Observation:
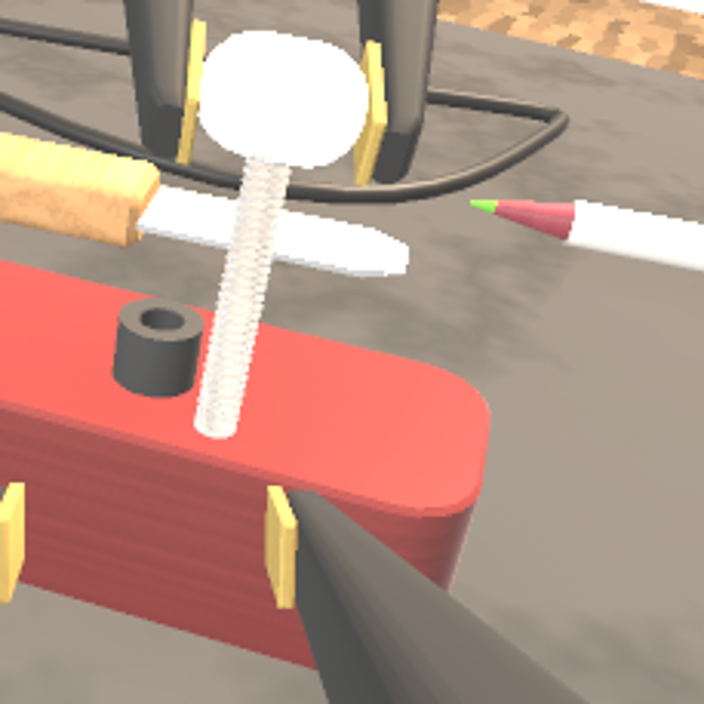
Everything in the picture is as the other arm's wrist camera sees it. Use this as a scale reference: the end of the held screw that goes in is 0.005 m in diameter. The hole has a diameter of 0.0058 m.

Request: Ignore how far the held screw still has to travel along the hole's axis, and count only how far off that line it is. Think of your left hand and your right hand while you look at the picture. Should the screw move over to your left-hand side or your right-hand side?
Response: It should move over to the left-hand side.
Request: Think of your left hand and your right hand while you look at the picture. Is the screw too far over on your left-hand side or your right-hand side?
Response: It's too far over on the right-hand side.
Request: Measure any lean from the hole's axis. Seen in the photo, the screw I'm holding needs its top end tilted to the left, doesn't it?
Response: Yes
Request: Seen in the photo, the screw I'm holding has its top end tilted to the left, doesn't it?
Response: No
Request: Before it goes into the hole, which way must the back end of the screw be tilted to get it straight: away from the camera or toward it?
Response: The back end must be tilted 5° toward the camera.
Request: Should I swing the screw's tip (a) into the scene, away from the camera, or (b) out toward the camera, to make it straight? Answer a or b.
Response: a
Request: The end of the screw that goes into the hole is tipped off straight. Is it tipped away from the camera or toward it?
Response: toward
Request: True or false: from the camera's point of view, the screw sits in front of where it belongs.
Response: True
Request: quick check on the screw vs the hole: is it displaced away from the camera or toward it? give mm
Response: toward the camera, 24.3 mm
